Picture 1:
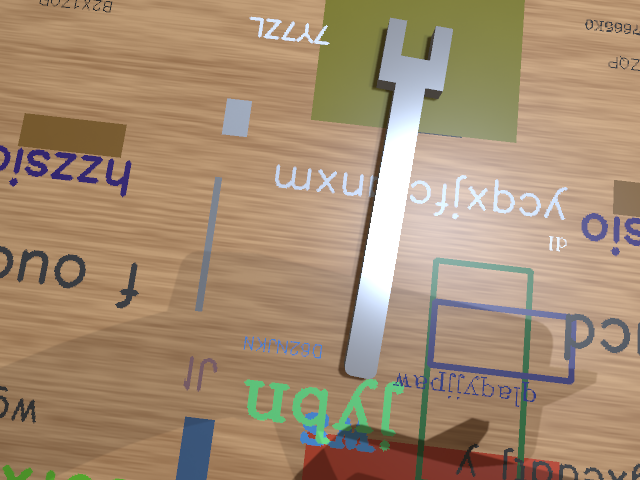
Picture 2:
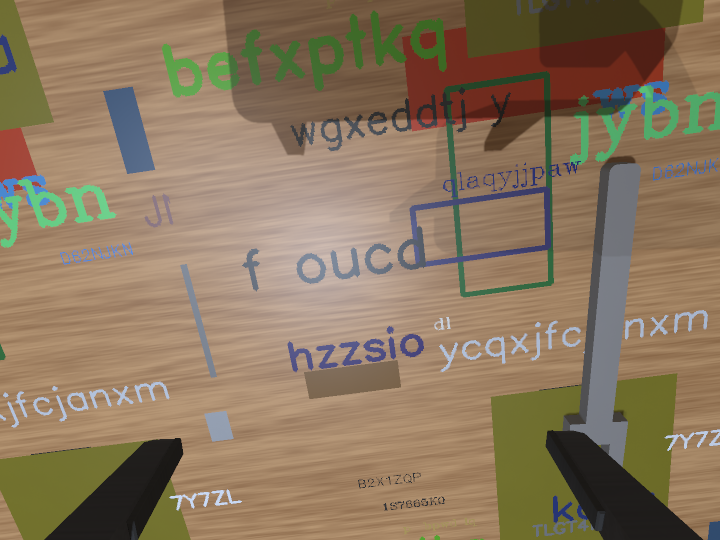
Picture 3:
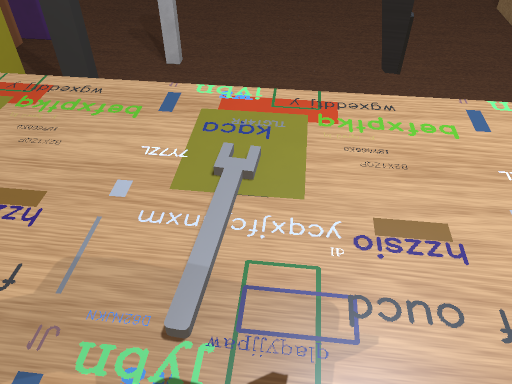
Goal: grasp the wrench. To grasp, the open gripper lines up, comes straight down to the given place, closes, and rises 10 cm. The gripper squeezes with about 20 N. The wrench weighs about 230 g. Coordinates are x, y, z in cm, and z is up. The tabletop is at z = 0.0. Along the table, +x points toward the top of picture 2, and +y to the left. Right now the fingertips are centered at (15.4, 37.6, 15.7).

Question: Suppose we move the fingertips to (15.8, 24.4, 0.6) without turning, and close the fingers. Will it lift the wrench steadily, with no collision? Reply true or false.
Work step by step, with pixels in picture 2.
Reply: Open fingertips: (541, 246) and (687, 243)
Their height above the table: 0.6 cm
Way in: clear.
The fingers overlap it by 0.3 cm from their tips.
Width at the pads: 1.4 cm
Once gripped, the pads press on it head-on.
Weight: about 230 g
Center of mass: (602, 345), 5.9 cm horizontally from the middle of where it's gripped
The pads can hold that.
Answer: true

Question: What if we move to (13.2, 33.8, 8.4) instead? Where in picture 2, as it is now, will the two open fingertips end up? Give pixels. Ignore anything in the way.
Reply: (362, 365) and (563, 360)

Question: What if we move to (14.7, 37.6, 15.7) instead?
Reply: (186, 474) and (541, 466)

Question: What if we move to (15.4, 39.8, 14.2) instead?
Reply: (113, 405) and (430, 398)

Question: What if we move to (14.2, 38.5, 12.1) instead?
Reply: (204, 398) and (464, 393)

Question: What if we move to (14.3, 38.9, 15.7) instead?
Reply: (131, 488) and (482, 480)

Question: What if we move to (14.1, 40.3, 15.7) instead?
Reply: (67, 496) and (416, 489)
